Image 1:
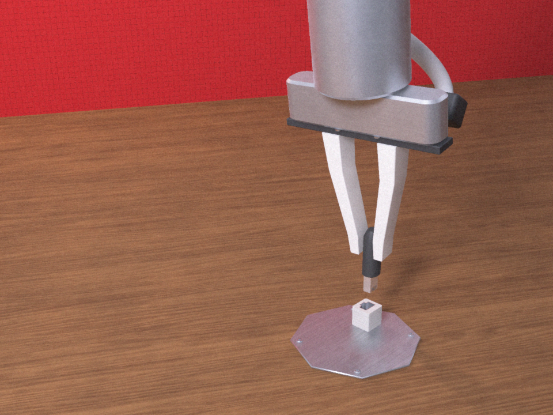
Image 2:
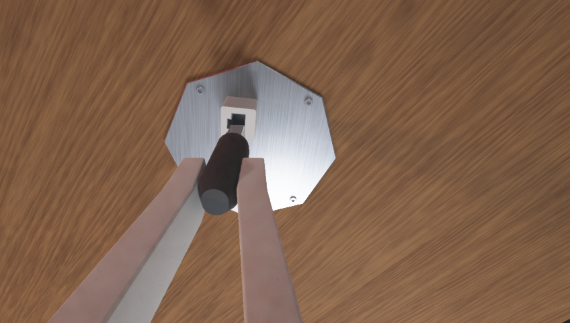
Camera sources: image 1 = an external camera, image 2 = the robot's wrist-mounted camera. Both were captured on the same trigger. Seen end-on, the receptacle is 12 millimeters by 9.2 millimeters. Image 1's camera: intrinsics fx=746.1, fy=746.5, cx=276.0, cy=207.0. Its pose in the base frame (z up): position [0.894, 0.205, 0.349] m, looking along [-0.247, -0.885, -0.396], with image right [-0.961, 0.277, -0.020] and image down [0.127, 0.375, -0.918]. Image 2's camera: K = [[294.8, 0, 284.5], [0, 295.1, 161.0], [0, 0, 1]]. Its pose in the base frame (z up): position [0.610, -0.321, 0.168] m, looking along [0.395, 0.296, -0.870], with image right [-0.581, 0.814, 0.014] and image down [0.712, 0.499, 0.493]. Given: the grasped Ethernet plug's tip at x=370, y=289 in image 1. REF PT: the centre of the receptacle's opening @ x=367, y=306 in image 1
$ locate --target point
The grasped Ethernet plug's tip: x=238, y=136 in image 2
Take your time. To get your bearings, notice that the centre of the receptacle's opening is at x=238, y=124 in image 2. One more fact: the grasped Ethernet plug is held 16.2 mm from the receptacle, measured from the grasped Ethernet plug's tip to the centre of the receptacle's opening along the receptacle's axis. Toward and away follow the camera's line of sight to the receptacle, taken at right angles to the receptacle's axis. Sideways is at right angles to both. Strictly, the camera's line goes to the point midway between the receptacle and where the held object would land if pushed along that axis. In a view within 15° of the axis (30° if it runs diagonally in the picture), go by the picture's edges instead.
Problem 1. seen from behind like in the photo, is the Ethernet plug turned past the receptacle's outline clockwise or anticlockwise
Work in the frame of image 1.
anticlockwise
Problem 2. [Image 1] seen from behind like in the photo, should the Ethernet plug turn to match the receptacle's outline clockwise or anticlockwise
clockwise
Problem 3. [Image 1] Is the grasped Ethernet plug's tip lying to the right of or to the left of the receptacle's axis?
right
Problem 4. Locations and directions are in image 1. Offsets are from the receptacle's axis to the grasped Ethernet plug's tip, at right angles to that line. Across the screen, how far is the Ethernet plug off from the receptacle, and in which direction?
2.2 mm to the right
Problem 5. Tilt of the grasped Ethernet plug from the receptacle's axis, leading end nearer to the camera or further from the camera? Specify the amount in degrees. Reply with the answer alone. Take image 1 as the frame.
nearer, 2°
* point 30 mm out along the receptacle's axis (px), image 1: x=368, y=274
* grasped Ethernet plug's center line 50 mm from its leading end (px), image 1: x=373, y=235
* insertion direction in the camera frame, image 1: [0.02, 0.92, 0.40]
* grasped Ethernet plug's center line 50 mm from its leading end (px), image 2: x=218, y=193
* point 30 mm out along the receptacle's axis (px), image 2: x=229, y=150
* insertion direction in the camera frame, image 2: [-0.01, -0.49, 0.87]
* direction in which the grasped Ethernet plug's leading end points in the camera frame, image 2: [-0.01, -0.46, 0.89]
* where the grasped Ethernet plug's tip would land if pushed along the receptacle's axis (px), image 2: x=241, y=123
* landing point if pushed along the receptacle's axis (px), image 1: x=369, y=306
